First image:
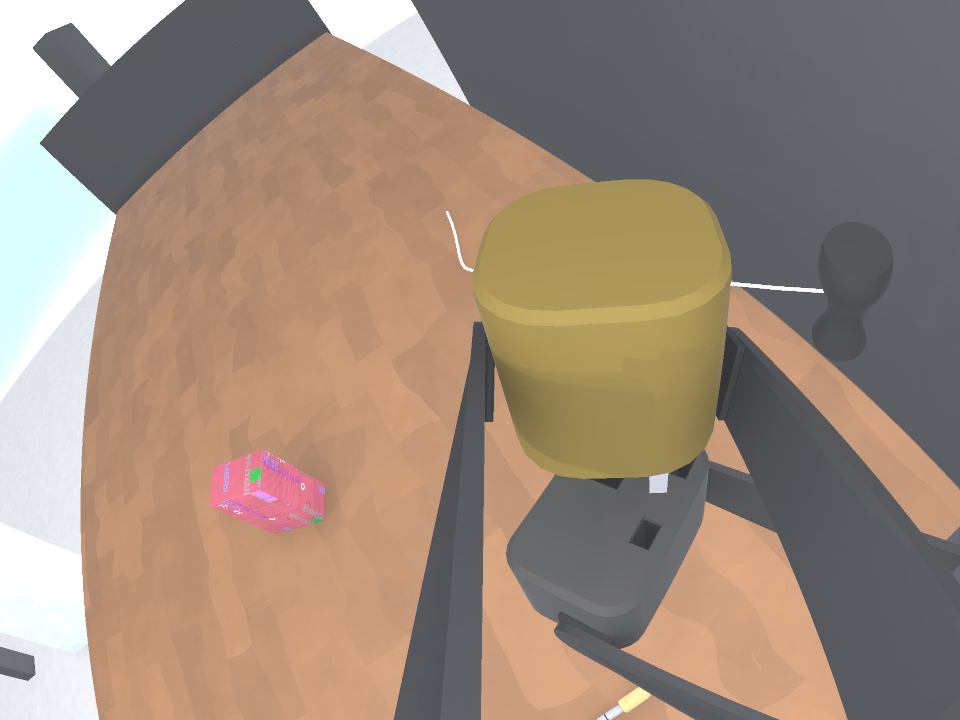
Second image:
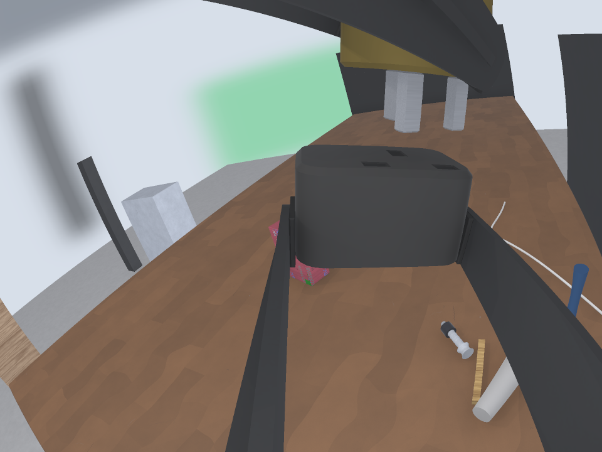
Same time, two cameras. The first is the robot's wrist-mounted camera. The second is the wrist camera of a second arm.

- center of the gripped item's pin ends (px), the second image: [410, 124]
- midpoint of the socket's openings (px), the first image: [631, 485]
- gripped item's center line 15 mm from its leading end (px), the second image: [413, 79]
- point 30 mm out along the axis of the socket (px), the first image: [623, 410]
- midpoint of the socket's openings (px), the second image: [402, 158]
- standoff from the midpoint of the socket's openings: 10.4 mm

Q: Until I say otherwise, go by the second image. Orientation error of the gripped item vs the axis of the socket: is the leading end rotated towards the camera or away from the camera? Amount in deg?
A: 3° away

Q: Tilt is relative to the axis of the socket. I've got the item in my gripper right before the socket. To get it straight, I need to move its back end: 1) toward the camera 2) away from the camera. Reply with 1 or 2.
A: 2
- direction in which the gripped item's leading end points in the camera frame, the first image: [0.23, 0.70, 0.68]
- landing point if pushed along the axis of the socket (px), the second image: [408, 155]
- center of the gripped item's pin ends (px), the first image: [617, 446]

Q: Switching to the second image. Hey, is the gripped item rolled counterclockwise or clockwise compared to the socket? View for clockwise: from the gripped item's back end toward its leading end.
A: counterclockwise

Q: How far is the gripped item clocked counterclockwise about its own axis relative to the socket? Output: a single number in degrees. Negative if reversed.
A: 27
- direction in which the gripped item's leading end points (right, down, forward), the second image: [0.00, 0.89, 0.46]

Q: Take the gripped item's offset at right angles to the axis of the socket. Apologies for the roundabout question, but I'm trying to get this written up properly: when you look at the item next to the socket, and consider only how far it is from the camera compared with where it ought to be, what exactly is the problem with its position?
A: It's too far from the camera
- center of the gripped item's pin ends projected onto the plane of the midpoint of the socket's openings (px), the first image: [620, 469]
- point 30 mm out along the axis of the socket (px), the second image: [408, 63]
